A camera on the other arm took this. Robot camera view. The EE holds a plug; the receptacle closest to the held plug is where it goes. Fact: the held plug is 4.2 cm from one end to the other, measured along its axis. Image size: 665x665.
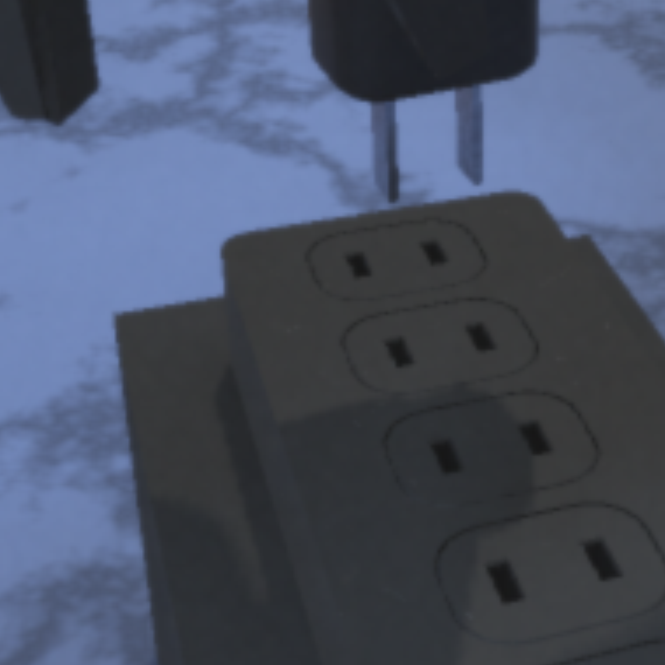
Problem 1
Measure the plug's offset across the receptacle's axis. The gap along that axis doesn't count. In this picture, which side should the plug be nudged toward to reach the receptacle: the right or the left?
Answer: It should be nudged toward the right.

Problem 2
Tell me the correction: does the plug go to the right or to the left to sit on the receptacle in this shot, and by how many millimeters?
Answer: To the right, 0.9 millimeters

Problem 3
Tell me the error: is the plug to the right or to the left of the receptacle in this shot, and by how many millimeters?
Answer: To the left, 0.9 millimeters

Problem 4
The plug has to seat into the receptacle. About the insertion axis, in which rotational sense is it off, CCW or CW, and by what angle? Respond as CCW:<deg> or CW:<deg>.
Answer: CCW:6

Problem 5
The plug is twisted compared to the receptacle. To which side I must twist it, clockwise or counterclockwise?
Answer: Clockwise

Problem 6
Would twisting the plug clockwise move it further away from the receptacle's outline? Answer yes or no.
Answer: No

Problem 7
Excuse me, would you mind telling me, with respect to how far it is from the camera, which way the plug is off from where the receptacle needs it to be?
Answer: Too near the camera

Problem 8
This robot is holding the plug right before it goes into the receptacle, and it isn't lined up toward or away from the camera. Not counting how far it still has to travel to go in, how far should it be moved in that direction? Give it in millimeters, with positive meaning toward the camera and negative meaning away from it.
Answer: -1.8 mm

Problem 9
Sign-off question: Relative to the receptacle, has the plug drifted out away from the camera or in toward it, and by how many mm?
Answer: In toward the camera, 1.8 mm
